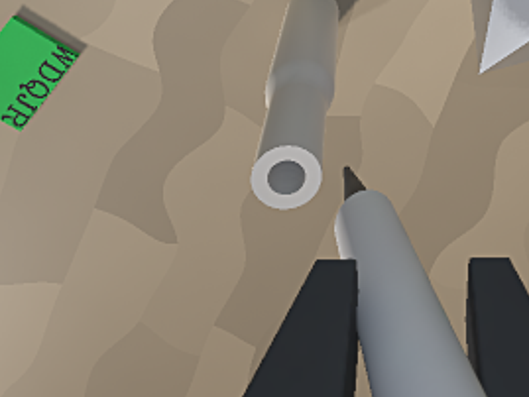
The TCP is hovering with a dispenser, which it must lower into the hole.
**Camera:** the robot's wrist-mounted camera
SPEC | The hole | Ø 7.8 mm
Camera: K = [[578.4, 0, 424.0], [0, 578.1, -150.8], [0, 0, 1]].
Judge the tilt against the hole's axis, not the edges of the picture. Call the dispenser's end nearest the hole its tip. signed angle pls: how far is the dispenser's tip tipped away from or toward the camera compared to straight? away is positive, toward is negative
+19°
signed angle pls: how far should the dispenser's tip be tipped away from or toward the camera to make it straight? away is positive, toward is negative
-19°
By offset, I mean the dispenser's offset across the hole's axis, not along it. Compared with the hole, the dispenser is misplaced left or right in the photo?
Right
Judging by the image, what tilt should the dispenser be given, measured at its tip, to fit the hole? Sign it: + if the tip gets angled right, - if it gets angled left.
6°
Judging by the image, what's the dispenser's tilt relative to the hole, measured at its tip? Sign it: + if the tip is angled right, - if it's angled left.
-6°
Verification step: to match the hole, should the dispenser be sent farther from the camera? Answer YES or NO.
YES
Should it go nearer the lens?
No
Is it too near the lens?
Yes
